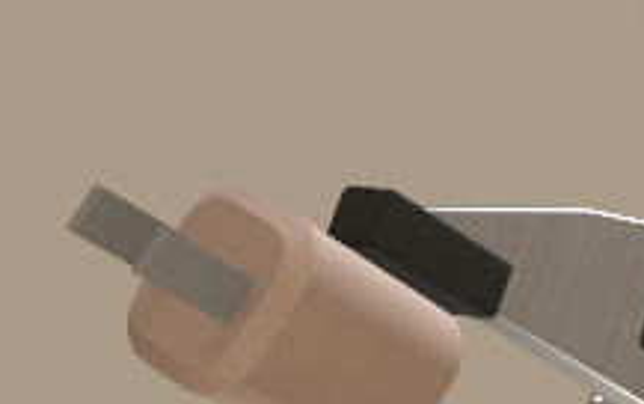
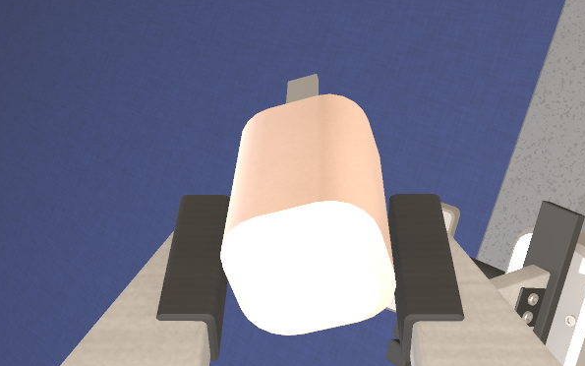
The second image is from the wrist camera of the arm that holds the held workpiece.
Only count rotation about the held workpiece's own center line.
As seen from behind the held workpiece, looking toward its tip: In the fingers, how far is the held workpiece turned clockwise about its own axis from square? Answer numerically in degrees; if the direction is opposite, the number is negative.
-16.6
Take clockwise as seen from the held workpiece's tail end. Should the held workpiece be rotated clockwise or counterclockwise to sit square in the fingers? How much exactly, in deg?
16.6° clockwise
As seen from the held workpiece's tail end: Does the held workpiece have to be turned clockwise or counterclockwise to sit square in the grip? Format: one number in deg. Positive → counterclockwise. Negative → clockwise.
-16.6
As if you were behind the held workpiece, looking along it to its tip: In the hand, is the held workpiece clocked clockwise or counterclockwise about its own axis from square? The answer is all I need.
counterclockwise
